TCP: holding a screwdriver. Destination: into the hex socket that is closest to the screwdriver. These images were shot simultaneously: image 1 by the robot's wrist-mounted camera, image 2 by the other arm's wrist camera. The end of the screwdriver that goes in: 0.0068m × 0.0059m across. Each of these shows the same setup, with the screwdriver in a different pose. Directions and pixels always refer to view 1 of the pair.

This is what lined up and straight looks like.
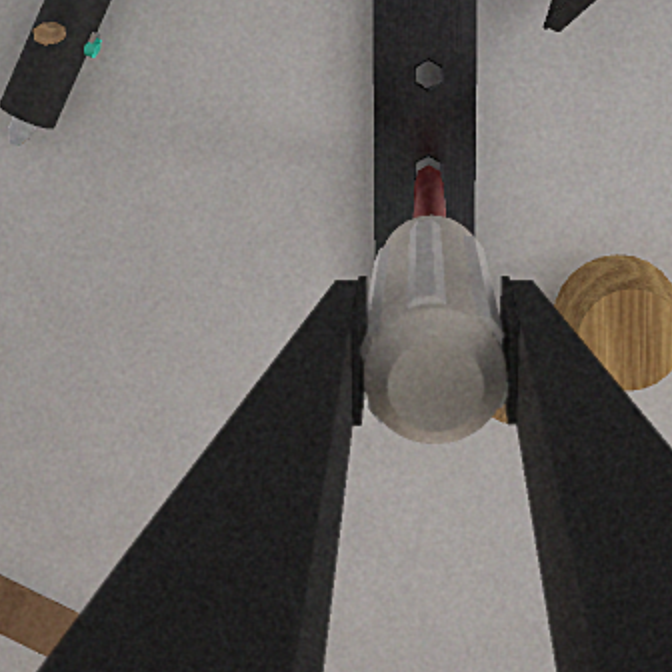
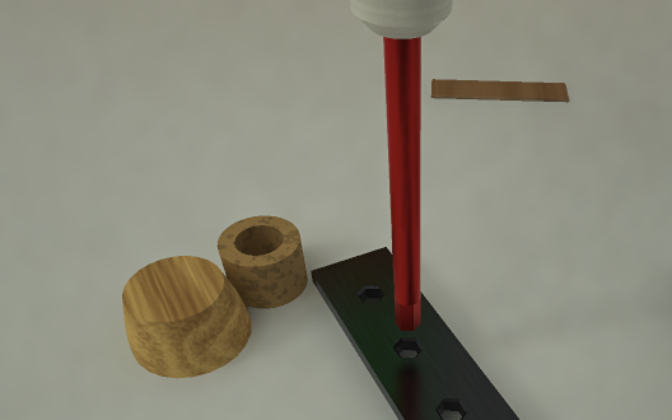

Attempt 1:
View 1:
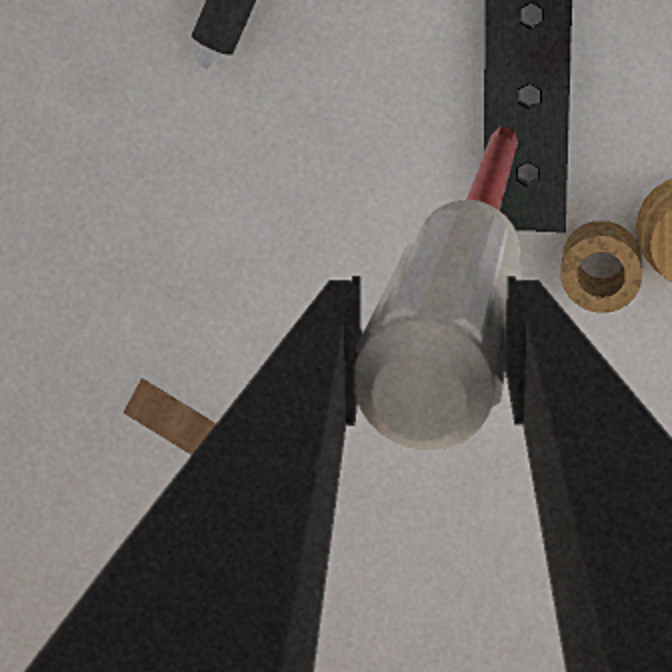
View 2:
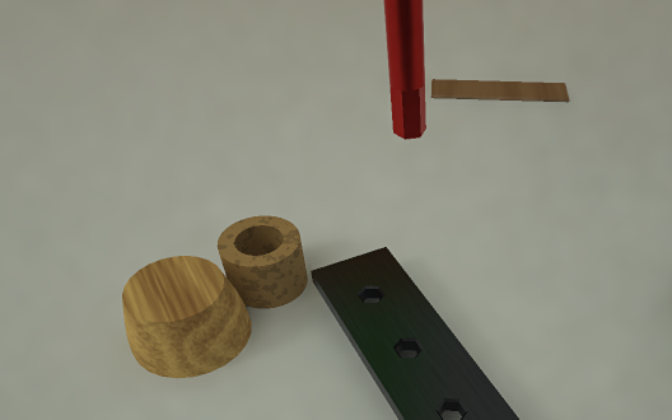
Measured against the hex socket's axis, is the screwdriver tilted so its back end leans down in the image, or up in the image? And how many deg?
down, 2.1 degrees
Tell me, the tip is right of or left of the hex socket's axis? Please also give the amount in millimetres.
left, 1.3 mm
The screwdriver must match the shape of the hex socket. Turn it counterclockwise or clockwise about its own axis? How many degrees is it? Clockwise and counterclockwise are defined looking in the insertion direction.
clockwise, 14.5 degrees
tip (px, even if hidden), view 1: [504, 138]
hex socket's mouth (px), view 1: [529, 96]
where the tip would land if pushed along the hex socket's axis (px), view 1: [525, 96]
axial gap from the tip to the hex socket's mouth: 63.9 mm

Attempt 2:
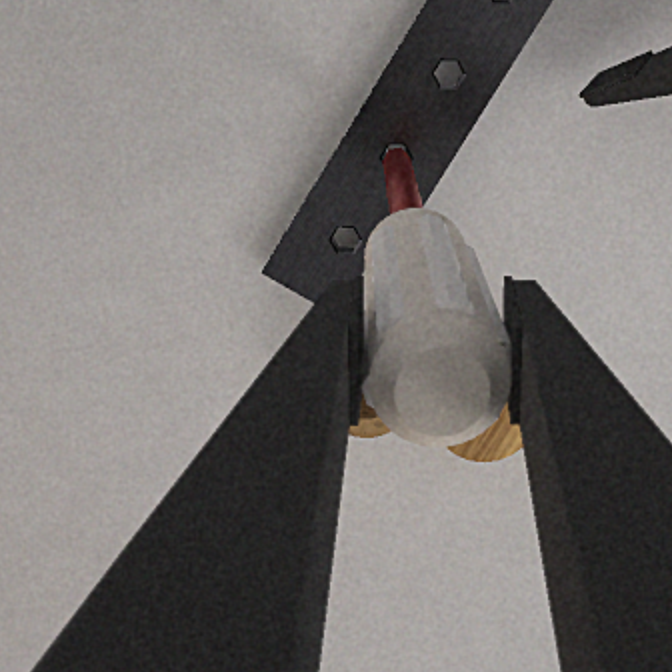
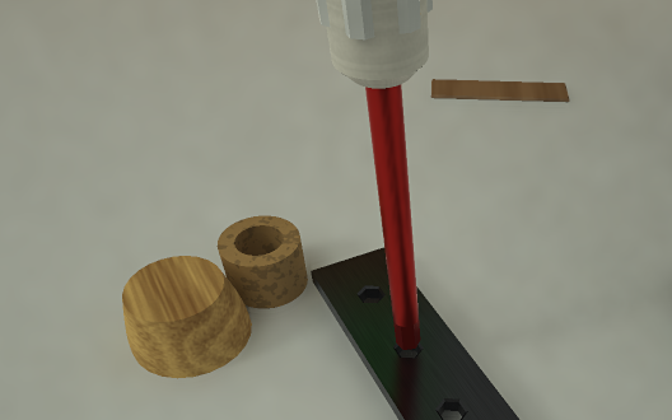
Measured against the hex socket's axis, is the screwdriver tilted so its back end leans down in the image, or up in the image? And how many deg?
down, 1.7 degrees
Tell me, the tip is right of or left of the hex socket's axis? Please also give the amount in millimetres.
0.0 mm
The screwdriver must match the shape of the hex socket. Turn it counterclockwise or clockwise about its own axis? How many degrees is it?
clockwise, 8.8 degrees
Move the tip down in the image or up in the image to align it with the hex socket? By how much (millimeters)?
down, 0.1 mm
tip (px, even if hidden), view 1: [396, 159]
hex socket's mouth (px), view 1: [396, 158]
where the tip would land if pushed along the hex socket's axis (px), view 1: [396, 157]
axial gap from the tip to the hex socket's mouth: 2.2 mm
